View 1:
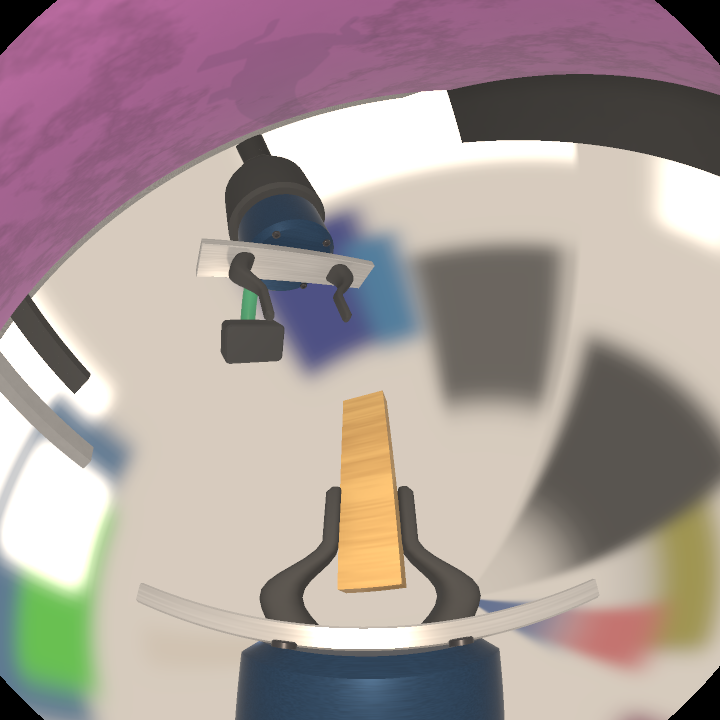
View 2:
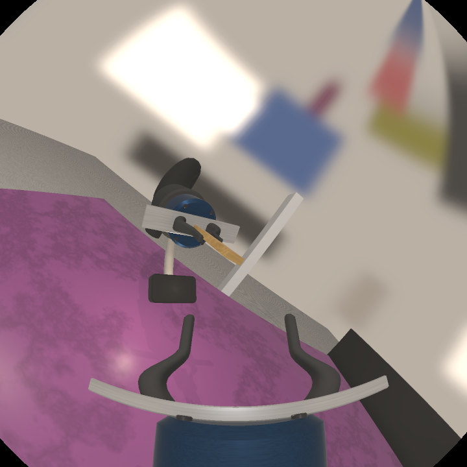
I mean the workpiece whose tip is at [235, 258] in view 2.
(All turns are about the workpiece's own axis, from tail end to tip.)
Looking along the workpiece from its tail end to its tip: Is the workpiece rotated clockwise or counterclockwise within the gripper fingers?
Counterclockwise

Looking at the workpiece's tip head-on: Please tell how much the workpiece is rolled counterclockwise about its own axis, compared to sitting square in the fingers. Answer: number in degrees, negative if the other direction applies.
-18.4

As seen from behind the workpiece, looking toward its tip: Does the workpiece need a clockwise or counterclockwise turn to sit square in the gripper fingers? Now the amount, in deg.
18.4° clockwise

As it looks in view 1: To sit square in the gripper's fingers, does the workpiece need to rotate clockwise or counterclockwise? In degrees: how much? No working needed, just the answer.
18.4° clockwise
